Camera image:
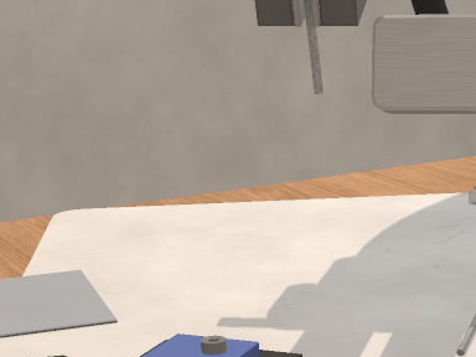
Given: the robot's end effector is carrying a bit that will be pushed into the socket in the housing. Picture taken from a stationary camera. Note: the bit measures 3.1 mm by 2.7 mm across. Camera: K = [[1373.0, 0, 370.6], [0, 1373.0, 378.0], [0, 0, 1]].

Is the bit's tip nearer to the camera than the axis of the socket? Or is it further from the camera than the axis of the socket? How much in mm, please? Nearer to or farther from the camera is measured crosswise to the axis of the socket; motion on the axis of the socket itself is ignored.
further, 19 mm
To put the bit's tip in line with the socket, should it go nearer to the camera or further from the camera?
nearer
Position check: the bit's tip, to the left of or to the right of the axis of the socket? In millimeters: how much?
right, 38 mm
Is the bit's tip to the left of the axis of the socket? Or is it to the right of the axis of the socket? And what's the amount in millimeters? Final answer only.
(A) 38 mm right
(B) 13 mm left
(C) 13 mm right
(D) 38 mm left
A
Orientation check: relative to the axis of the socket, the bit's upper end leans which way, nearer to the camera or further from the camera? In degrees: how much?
further, 2°
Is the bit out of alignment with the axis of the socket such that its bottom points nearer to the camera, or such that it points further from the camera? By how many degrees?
nearer, 2°
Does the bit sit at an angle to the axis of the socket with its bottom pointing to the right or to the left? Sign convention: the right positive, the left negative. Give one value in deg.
5
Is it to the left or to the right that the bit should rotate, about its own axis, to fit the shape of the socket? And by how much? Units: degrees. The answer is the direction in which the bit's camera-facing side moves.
Unclear from this view: somewhere between 40° left and 20° right. I'd look again from closer, or from another side.
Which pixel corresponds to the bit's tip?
(319, 93)
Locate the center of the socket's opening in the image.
(213, 339)
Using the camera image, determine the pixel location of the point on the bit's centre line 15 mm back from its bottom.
(313, 46)
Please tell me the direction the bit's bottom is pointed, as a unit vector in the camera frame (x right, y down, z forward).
[0.11, 0.94, 0.32]
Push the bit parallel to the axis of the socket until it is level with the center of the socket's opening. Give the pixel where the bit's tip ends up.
(326, 317)
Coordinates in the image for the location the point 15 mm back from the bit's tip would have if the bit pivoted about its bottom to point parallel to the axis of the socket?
(317, 45)
